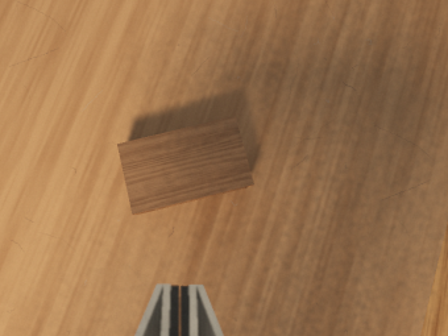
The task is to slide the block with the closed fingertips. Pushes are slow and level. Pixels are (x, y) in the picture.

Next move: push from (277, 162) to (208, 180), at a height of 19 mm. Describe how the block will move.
It slides, and turns clockwise by about 30° (seen from above).
